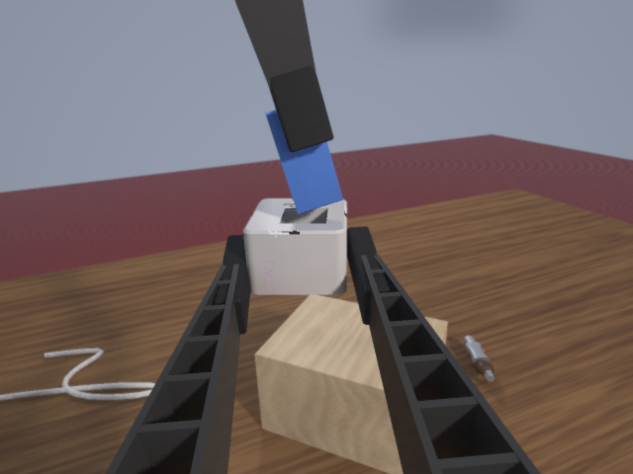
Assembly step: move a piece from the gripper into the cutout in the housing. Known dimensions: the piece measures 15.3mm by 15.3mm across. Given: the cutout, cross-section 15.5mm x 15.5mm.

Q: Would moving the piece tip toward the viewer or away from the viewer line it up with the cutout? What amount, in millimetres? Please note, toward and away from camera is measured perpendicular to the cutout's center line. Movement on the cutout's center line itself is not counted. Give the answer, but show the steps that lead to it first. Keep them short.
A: Leading end at (317, 201), cutout at (304, 215)
Gap along the axis ≈ 4.9 mm
Pushed straight in, it lands at (318, 215)
Its miss has a component of 0.4 px toward the viewer
Scale that way ≈ 0.99 px/mm
Offset = 0.4 / 0.99 = 0.4 mm
Answer: away, 0.4 mm

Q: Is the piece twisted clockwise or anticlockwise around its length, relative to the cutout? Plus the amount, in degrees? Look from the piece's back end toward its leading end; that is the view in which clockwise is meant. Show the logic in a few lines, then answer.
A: Across its leading end, its midline runs from (296, 208) to (339, 194)
Matched to the cutout, that would run from (296, 207) to (339, 196)
So it's rolled about 11° anticlockwise
Answer: anticlockwise, 11 degrees

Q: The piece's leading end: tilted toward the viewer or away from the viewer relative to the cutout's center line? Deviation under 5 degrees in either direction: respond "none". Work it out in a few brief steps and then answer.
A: Leading end at (317, 201)
10 mm back along its center line: (309, 173)
If it were straight, that would be at (316, 172)
The difference has a component of 0.3 px away from the viewer
At about 0.76 px/mm, that's 0.3 / 0.76 = 0.4 mm
Its back end leans asin(0.4 / 10) = 2° that way, so its leading end points toward the viewer
Answer: none

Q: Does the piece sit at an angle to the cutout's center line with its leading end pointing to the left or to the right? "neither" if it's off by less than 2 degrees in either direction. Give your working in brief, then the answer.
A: Leading end at (317, 201)
10 mm back along its center line: (309, 173)
If it were straight, that would be at (316, 172)
The difference has a component of 7.6 px to the left
At about 3.04 px/mm, that's 7.6 / 3.04 = 2.5 mm
Its back end leans asin(2.5 / 10) = 14° that way, so its leading end points to the right
Answer: right

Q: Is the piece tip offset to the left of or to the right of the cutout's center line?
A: right

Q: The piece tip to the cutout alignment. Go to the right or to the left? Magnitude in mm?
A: left, 4.6 mm

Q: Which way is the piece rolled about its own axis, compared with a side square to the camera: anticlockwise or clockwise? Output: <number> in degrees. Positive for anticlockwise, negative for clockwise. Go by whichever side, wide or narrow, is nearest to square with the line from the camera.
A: 3

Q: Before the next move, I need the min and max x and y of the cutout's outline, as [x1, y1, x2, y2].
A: [278, 207, 328, 223]

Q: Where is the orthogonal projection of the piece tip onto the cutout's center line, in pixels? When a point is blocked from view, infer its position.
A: (304, 201)

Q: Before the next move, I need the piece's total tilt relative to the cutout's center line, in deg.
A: 15 degrees
